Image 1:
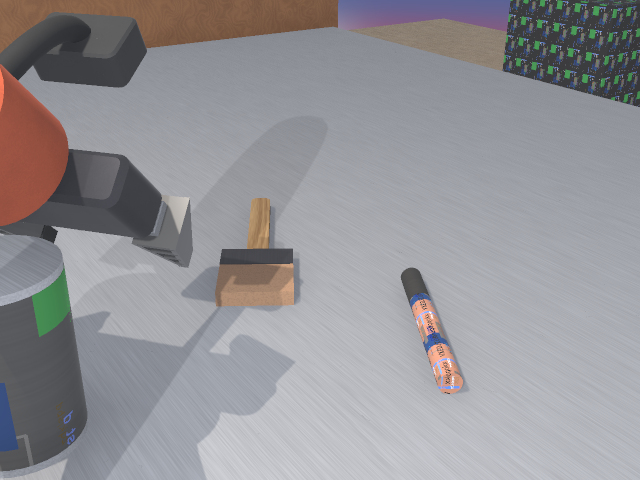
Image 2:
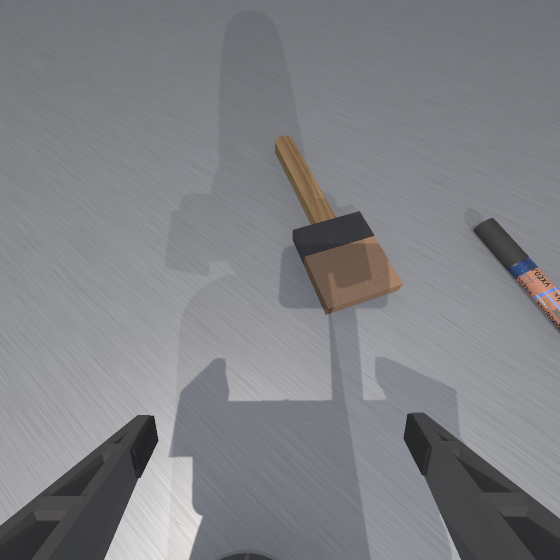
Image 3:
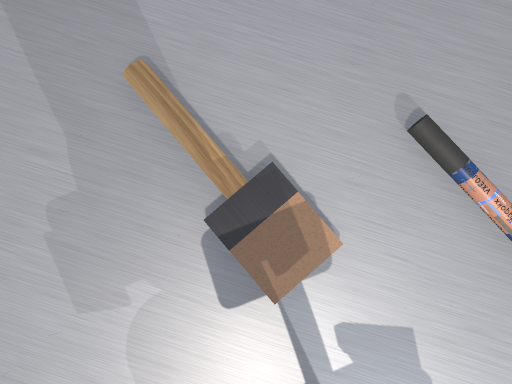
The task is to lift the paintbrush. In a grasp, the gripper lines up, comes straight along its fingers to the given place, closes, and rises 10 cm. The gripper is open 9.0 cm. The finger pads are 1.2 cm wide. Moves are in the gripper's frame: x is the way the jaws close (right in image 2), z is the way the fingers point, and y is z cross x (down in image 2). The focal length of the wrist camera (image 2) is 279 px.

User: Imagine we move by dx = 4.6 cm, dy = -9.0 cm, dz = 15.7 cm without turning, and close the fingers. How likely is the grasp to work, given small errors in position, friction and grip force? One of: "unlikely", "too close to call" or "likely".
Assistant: unlikely

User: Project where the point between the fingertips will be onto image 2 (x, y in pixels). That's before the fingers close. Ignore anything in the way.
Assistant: [336, 179]

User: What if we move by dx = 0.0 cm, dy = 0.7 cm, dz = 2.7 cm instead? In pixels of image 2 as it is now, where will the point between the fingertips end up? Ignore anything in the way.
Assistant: [280, 391]
